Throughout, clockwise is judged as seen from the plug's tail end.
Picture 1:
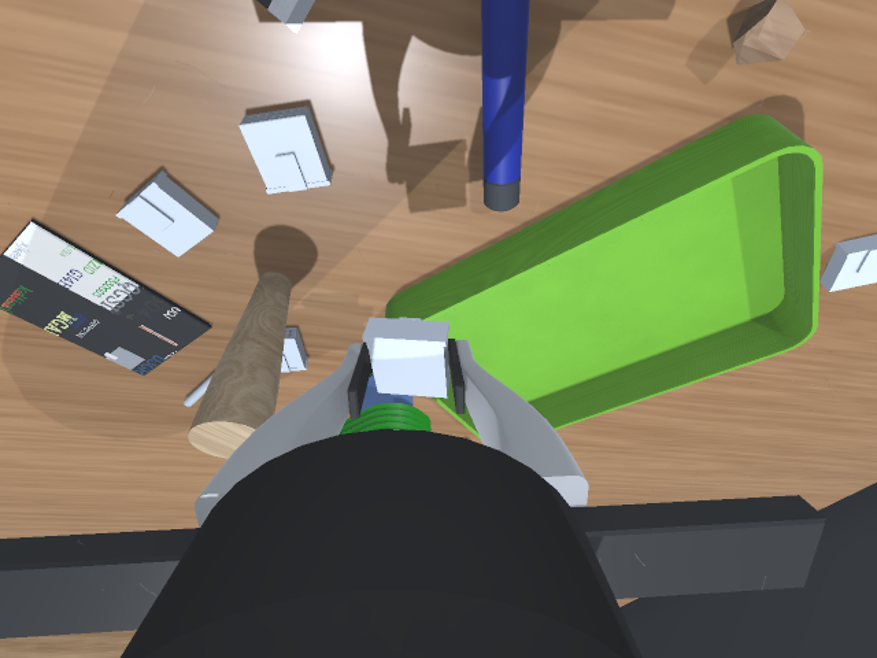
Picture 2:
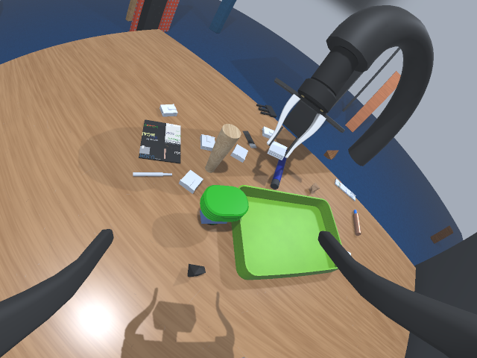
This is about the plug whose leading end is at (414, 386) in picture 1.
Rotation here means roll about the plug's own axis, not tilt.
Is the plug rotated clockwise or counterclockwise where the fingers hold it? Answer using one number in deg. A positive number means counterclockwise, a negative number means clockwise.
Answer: -11

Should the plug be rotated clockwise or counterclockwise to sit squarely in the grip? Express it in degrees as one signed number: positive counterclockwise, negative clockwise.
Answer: 11
